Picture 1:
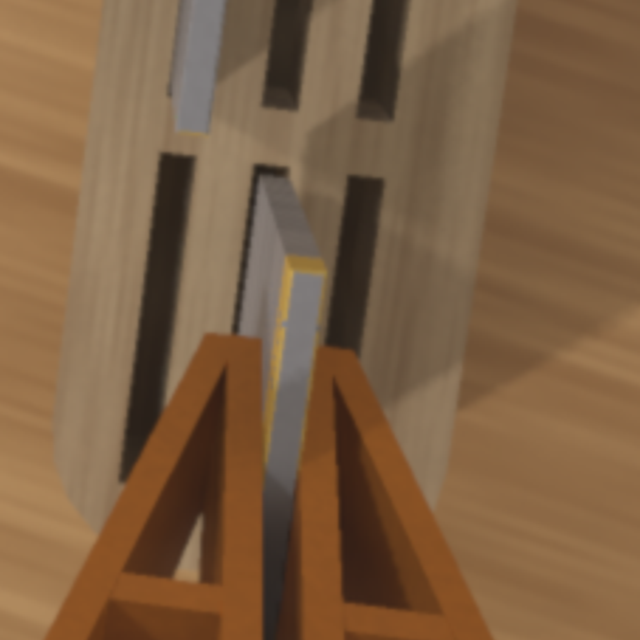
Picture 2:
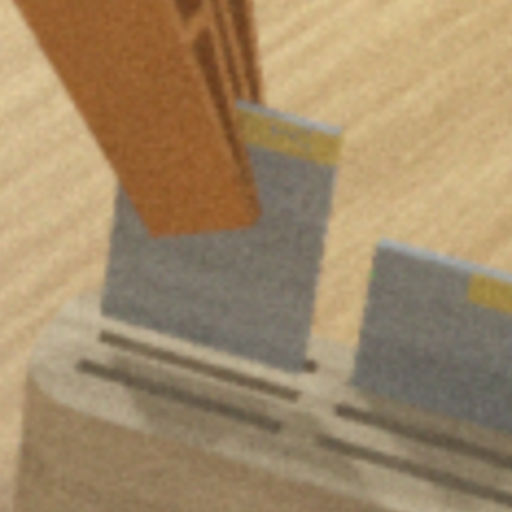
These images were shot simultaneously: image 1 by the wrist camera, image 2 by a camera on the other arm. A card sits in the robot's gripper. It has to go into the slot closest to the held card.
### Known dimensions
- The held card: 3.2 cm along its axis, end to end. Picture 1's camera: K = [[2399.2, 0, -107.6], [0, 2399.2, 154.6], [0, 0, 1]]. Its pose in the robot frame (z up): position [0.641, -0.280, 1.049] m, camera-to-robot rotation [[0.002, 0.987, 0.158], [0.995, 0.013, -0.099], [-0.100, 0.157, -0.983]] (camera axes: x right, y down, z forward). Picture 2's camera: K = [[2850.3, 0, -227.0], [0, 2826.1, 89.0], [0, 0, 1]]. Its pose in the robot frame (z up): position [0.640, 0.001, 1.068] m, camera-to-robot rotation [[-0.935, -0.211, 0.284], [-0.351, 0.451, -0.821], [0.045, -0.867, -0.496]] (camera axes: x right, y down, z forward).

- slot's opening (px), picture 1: x=249, y=333
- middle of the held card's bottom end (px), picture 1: x=252, y=344
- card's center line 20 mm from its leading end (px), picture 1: x=268, y=419
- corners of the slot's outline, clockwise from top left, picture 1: x=253, y=162, x=291, y=167, x=246, y=499, x=209, y=494
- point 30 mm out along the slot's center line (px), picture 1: x=273, y=449
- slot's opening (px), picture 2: x=197, y=366
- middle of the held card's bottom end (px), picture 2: x=201, y=341
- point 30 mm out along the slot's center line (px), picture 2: x=229, y=144
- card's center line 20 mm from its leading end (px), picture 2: x=222, y=195
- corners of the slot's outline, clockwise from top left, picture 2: x=101, y=329, x=303, y=391, x=296, y=403, x=93, y=341
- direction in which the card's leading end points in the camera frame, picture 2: [-0.05, 0.87, 0.50]
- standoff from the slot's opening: 3.5 mm
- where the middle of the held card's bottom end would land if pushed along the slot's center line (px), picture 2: x=197, y=366
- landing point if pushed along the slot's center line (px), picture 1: x=250, y=332
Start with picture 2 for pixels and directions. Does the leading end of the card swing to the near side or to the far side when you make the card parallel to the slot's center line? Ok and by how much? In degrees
0 deg
